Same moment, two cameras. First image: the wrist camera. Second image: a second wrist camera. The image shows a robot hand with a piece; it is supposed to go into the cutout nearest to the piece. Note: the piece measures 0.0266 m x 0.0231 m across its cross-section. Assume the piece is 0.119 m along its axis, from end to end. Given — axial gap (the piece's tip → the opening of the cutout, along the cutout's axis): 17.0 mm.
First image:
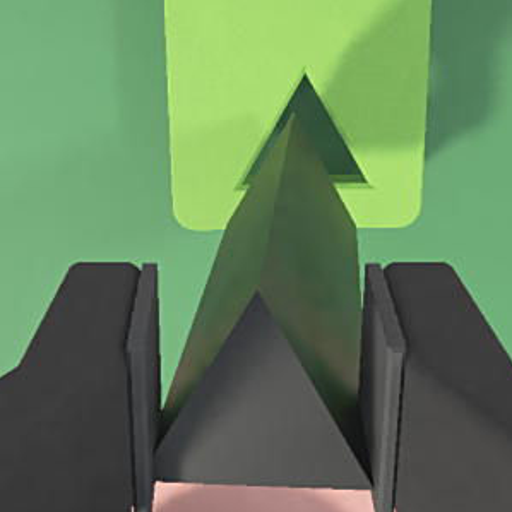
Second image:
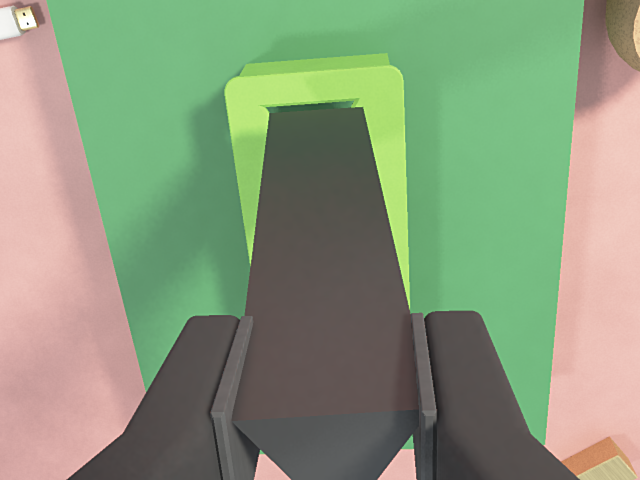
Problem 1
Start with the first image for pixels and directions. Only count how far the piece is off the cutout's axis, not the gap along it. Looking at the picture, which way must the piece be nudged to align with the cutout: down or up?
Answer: Up
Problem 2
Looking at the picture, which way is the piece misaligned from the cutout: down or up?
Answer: Down
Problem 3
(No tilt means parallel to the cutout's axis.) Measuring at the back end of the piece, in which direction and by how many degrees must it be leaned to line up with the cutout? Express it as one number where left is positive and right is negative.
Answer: -3°
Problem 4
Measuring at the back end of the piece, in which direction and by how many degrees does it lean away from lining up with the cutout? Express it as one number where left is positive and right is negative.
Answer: +3°
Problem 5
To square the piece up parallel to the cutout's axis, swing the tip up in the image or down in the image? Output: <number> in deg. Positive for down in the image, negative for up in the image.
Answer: -3
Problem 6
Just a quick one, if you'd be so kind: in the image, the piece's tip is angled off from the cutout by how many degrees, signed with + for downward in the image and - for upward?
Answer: +3°
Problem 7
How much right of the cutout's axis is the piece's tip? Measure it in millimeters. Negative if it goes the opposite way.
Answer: -3.0
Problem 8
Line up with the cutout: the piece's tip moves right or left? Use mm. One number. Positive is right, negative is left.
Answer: 3.0
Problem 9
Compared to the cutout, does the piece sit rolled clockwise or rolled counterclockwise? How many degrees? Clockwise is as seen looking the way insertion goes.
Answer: 1° clockwise
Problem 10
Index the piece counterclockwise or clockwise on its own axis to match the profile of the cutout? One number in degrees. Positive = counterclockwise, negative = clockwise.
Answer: 1
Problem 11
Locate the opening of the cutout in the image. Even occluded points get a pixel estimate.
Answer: (304, 148)
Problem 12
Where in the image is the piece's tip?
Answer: (292, 187)
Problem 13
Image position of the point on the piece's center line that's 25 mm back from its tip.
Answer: (287, 216)
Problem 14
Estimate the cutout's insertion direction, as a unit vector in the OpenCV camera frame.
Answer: [0.02, -0.41, 0.91]
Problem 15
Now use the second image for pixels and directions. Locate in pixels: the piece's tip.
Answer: (317, 135)
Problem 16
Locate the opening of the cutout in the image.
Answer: (311, 129)
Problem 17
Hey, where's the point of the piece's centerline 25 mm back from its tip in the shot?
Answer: (319, 171)
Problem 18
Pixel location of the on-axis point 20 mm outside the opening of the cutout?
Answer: (307, 151)
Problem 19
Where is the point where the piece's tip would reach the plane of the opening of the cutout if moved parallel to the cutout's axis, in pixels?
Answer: (320, 117)
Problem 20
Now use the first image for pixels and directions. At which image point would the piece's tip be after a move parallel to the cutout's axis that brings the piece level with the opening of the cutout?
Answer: (290, 166)
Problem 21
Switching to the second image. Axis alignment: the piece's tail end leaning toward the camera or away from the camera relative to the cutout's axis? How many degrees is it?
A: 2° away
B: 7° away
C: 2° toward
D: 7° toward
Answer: A
